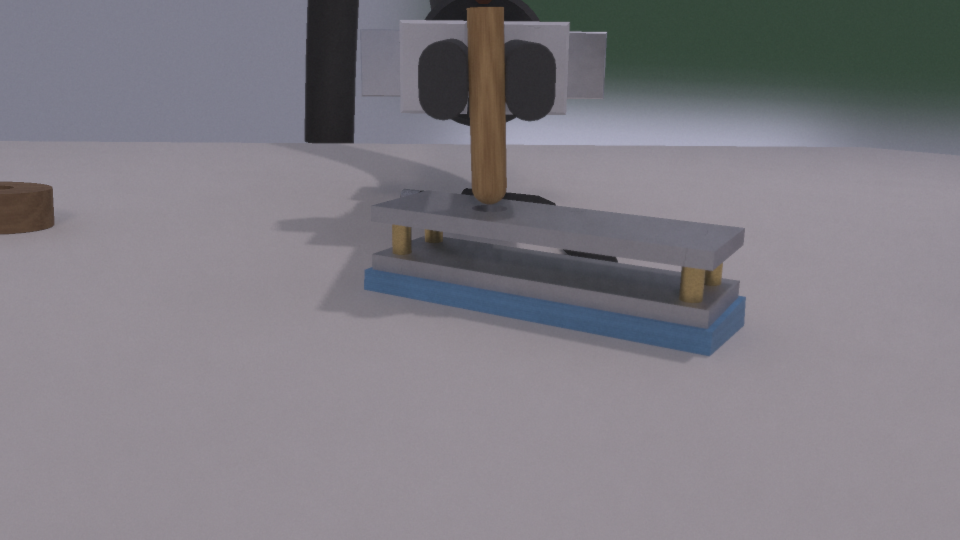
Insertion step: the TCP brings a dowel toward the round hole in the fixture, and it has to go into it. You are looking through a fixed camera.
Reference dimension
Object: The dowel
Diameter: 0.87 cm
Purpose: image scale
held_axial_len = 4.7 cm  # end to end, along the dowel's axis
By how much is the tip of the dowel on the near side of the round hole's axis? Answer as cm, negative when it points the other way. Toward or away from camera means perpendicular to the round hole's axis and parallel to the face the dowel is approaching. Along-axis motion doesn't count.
0.0
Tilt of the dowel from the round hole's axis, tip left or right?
Right
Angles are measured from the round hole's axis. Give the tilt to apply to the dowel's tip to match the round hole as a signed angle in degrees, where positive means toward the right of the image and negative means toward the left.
-2°
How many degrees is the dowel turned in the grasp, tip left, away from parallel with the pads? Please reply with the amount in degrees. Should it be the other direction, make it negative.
-2
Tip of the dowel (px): [489, 203]
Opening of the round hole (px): [489, 208]
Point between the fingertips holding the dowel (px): [487, 81]
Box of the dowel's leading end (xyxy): [481, 202, 497, 205]
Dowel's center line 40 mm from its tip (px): [485, 37]
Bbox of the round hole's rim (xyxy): [471, 204, 507, 212]
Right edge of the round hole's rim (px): [507, 208]
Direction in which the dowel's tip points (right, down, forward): [0.03, 0.97, 0.25]
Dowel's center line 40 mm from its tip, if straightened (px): [492, 37]
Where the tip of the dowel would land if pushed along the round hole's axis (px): [489, 208]
